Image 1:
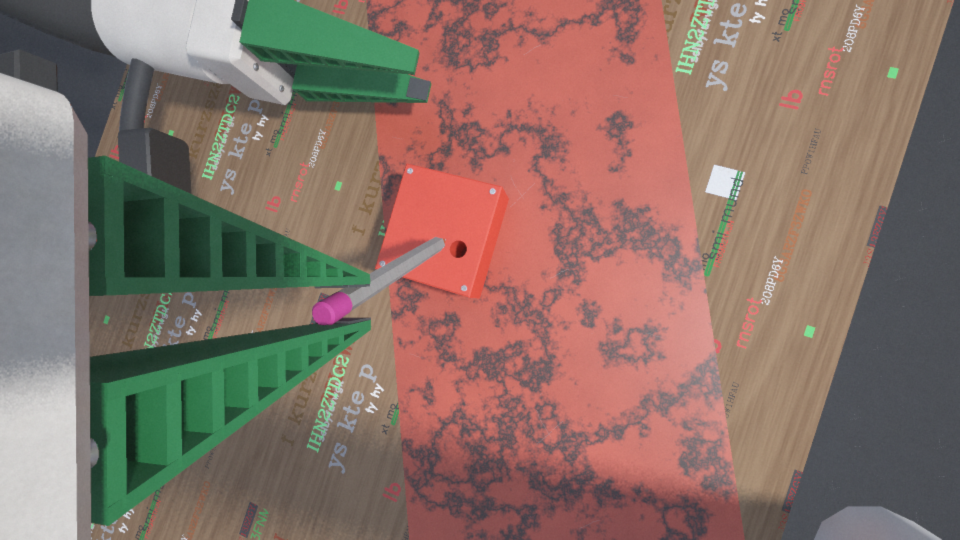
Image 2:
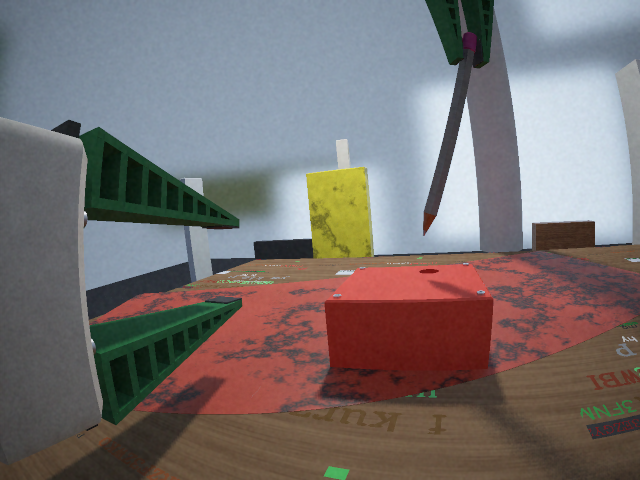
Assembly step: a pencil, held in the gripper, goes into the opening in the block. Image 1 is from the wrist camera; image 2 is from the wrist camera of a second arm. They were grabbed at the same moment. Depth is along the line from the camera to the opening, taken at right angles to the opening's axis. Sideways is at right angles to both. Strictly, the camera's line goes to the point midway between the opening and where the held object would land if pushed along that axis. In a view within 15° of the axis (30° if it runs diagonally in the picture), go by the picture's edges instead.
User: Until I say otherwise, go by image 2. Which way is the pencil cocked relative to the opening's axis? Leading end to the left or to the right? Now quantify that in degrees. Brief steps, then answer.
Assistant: Leading end at (423, 235)
50 mm back along its center line: (444, 159)
If it were straight, that would be at (417, 155)
The difference has a component of 27.3 px to the right
At about 1.58 px/mm, that's 27.3 / 1.58 = 17.3 mm
Its back end leans asin(17.3 / 50) = 20° that way, so its leading end points to the left
Answer: Left, 20 degrees
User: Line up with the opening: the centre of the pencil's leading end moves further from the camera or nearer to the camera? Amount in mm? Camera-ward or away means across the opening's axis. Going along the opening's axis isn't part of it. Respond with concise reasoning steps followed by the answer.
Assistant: Image 2: leading end at (423, 235), opening at (428, 271)
Image 1: leading end at (445, 239), opening at (458, 249)
Let g be the gap along the axis, d the offset away from image 2's camera, and s the offset to the right in image 2
s ≈ -2.7 mm
In image 2 it looks 22.2 mm out along the axis: 0.97 g + 0.23 d = 22.2
In image 1 it looks 10.8 mm out along the axis: 0.28 g - 0.94 d - 0.19 s = 10.8
Solving: g = 23.8 mm, d = -3.9 mm
Answer: Further, 3.9 mm
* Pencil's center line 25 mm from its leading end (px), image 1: (432, 247)
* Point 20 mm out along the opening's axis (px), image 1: (451, 245)
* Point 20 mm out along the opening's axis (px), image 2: (427, 240)
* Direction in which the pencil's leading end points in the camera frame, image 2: [-0.25, 0.95, 0.19]
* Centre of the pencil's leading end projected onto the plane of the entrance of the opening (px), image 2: (424, 272)
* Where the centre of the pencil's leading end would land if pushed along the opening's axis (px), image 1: (454, 244)
